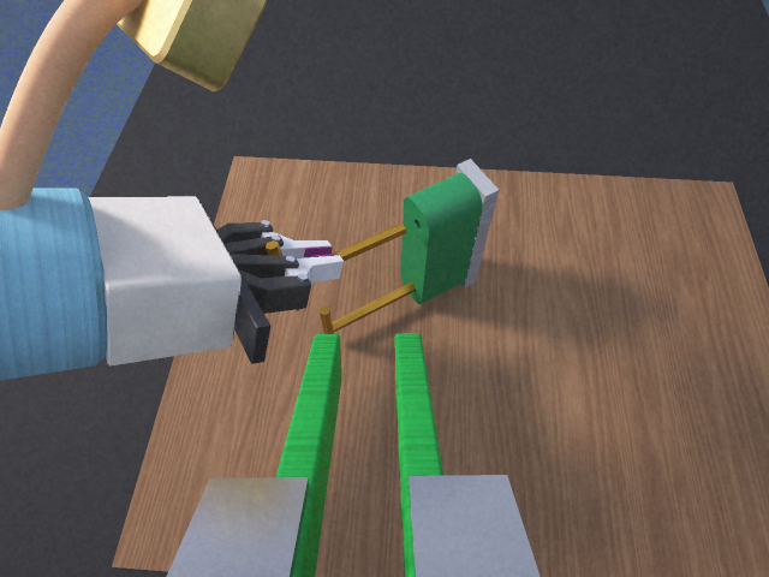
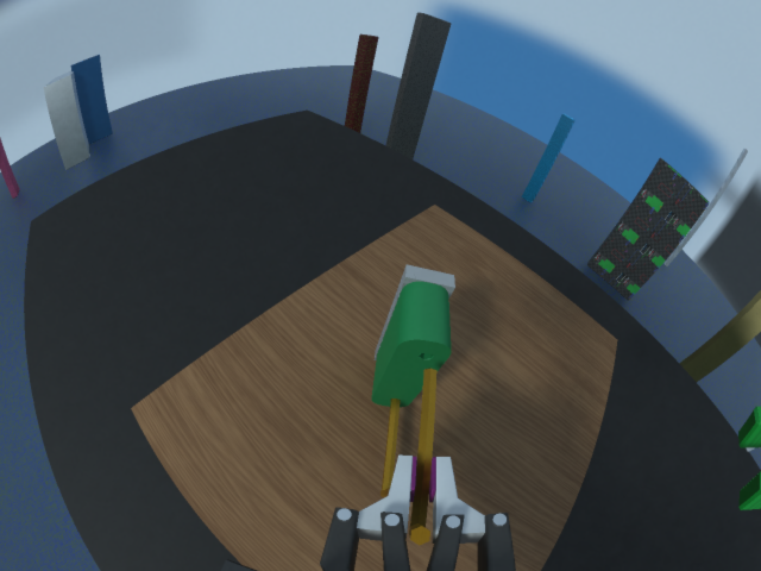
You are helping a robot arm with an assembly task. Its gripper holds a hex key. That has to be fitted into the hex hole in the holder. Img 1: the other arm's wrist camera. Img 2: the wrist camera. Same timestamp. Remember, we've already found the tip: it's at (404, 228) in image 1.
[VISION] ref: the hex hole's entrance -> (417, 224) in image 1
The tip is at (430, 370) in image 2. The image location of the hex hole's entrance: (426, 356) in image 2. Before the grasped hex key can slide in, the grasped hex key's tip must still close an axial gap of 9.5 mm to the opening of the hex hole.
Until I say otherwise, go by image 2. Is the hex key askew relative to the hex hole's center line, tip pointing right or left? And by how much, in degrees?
1.4° right
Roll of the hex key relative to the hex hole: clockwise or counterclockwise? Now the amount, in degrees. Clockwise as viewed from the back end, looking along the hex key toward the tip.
Can't tell exactly from this view: somewhere between 2.0° counterclockwise and 32.0° counterclockwise. A closer look or another angle would help.
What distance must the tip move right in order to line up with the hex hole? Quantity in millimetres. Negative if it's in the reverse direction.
-2
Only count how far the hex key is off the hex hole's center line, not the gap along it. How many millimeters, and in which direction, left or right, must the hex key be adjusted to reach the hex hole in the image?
2 mm, left
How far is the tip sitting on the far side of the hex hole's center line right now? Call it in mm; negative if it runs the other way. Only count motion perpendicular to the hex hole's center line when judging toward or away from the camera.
-4
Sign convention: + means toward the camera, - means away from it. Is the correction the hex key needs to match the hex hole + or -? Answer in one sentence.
The correction is -.
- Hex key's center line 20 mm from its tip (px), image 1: (371, 242)
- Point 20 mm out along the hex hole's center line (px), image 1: (386, 239)
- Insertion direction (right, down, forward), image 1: [0.86, -0.43, 0.26]
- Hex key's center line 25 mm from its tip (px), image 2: (427, 423)
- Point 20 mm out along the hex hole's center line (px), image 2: (425, 395)
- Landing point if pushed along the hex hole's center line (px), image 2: (430, 352)
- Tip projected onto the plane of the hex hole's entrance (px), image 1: (419, 221)
